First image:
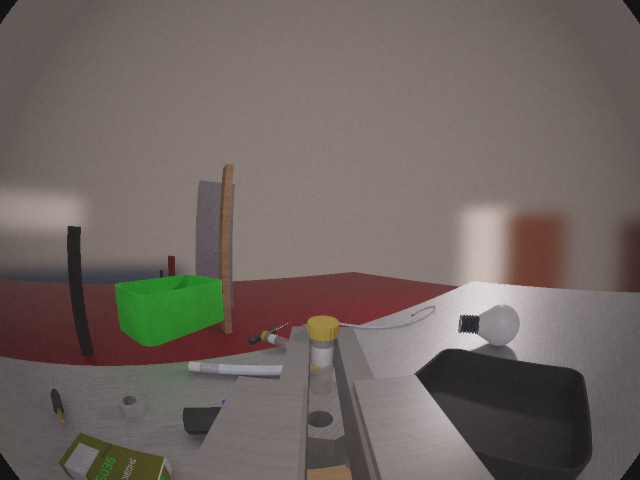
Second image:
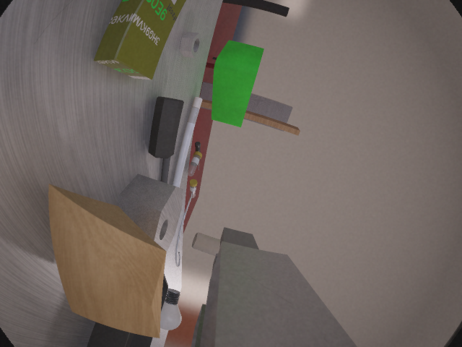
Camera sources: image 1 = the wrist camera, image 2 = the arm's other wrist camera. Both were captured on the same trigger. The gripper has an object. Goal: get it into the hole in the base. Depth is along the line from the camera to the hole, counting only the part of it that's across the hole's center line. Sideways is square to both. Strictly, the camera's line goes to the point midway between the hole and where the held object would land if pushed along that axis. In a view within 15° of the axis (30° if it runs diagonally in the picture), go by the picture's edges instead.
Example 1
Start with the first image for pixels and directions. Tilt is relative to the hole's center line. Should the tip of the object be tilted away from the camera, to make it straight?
No
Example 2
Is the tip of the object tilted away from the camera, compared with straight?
Yes
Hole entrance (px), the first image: (319, 418)
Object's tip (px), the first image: (320, 389)
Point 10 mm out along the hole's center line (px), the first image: (320, 406)
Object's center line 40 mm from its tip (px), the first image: (323, 324)
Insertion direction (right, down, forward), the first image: [-0.02, 1.00, -0.01]
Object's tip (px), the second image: (194, 239)
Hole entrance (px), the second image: (163, 229)
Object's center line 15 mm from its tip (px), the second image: (215, 247)
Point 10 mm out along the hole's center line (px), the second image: (177, 234)
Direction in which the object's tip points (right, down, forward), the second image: [-0.96, -0.28, 0.09]
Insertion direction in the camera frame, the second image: [-0.96, -0.27, -0.02]
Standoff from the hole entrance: 22 mm
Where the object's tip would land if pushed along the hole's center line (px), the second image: (163, 229)
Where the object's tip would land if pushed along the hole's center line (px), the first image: (319, 418)
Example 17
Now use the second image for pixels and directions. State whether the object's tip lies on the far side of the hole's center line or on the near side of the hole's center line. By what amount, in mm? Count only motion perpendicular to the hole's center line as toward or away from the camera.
0 mm
